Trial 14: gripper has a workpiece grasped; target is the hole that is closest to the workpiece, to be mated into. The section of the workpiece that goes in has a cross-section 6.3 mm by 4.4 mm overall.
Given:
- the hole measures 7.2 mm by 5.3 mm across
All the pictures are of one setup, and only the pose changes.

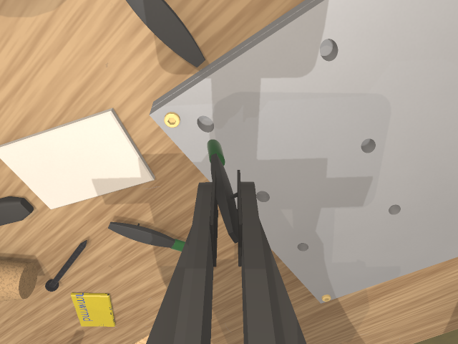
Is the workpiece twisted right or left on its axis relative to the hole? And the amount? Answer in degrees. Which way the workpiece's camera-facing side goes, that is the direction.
8° right

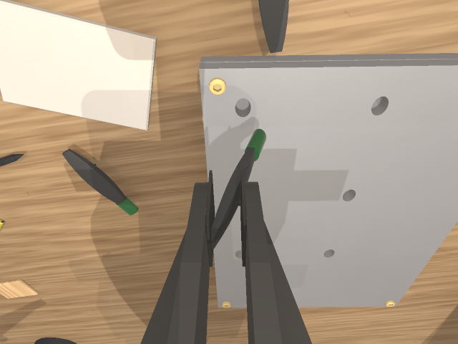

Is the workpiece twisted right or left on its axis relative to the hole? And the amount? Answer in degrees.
0°

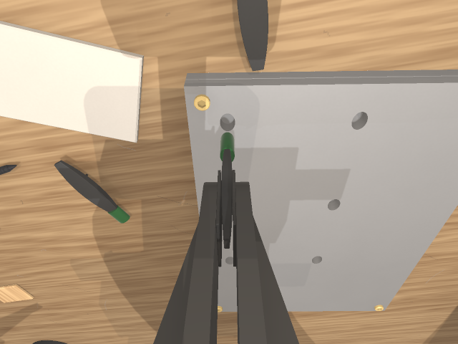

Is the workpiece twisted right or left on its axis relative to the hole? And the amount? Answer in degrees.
0°
